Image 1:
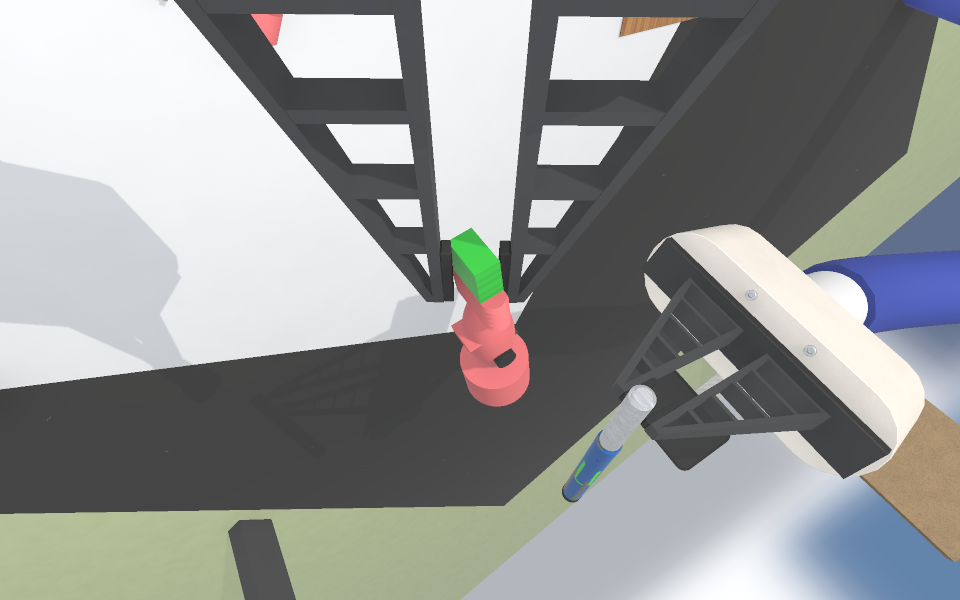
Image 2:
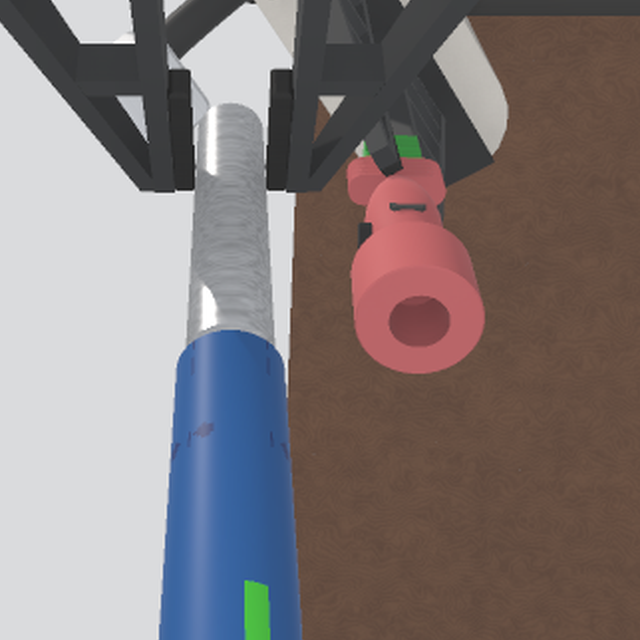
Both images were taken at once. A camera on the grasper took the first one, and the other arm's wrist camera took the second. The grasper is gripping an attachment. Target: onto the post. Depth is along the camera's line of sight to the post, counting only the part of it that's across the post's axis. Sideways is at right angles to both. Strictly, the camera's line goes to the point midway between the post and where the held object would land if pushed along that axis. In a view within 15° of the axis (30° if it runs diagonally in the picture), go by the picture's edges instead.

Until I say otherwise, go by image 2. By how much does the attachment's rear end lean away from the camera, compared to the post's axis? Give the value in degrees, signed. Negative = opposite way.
6
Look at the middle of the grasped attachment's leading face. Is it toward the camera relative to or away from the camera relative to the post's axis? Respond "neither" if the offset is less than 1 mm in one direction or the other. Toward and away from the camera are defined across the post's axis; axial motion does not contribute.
Away
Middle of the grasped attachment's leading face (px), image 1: [497, 376]
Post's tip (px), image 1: [643, 396]
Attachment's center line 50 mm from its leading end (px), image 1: [481, 295]
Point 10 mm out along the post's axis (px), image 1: [652, 384]
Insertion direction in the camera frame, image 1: [-0.01, 0.52, 0.86]
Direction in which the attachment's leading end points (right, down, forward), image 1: [0.11, 0.52, 0.85]
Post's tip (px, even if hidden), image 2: [230, 126]
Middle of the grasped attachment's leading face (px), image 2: [419, 321]
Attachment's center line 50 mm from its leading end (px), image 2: [395, 185]
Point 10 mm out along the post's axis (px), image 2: [230, 94]
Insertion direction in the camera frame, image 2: [0.00, 0.51, -0.86]
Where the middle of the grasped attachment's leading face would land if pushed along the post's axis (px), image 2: [422, 333]
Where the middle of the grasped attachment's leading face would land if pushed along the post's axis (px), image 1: [497, 379]
